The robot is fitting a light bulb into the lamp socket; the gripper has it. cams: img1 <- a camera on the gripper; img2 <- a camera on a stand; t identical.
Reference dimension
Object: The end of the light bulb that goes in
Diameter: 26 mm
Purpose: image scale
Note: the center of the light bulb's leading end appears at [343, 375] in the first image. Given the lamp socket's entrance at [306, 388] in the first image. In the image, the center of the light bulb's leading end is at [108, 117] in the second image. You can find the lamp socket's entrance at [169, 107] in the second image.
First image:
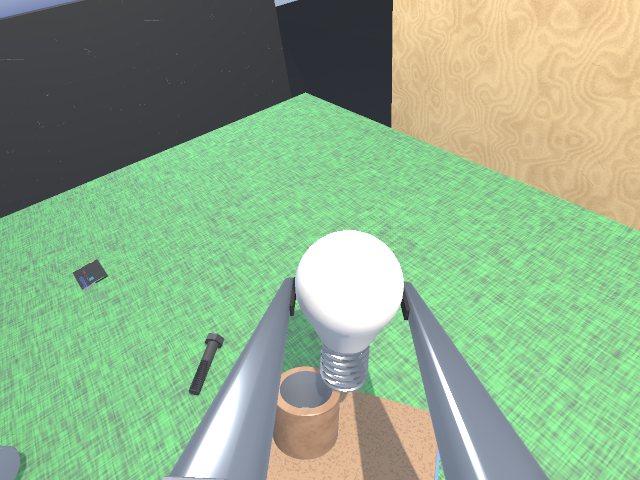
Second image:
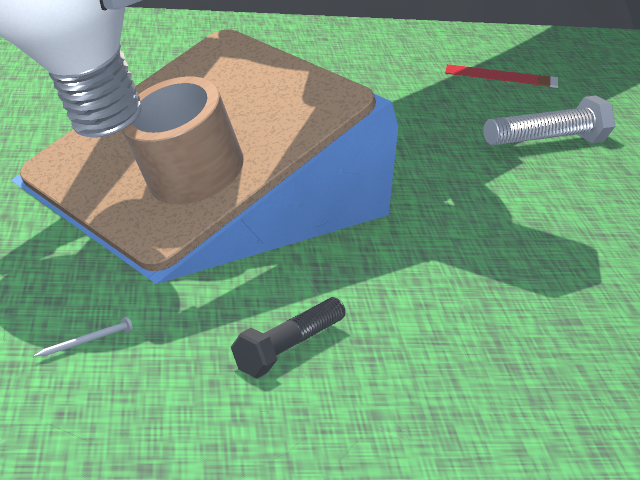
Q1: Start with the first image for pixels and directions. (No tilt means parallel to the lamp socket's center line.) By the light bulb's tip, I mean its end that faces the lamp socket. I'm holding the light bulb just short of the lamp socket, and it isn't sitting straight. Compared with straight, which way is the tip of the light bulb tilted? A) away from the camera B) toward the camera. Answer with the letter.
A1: A
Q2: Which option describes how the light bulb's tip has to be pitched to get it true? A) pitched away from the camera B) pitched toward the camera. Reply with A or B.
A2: B
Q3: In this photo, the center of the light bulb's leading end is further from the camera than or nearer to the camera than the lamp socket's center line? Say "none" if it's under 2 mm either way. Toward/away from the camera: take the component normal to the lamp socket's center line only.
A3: Further
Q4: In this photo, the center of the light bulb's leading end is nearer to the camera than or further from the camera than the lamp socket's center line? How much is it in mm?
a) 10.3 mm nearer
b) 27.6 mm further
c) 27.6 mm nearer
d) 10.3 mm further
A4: d
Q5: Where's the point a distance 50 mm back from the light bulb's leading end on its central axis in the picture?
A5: [347, 297]
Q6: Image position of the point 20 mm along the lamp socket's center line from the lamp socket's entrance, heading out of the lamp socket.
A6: [306, 356]
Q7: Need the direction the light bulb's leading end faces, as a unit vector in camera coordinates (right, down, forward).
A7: [-0.02, 0.92, 0.39]
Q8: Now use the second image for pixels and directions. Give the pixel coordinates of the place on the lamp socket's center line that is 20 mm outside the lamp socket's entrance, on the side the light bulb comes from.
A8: [149, 59]
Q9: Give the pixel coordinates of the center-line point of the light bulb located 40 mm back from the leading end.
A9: [67, 17]
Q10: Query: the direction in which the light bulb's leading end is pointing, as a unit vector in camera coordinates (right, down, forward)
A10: [0.22, 0.75, 0.62]
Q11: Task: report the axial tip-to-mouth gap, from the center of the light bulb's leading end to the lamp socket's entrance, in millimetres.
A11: 0.8 mm
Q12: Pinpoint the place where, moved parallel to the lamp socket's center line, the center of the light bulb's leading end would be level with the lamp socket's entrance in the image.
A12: [108, 119]
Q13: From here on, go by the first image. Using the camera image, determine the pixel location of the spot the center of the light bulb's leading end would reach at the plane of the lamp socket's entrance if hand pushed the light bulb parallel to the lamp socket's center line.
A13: [343, 377]
